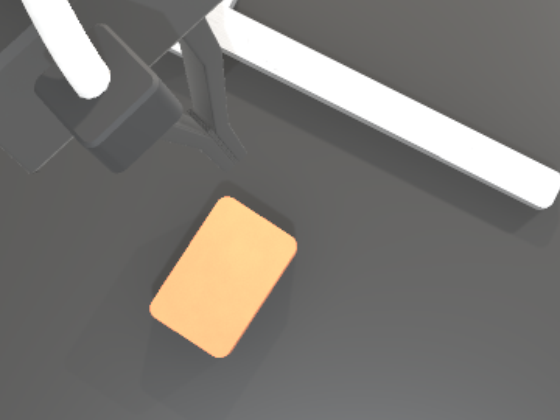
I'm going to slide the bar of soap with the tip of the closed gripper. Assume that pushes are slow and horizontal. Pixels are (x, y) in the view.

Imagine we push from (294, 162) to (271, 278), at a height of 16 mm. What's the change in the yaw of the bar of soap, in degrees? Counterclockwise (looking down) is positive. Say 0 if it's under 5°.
-17

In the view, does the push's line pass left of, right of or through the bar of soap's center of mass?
Right of it

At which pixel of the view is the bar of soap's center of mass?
(224, 277)

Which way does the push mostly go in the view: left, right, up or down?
down
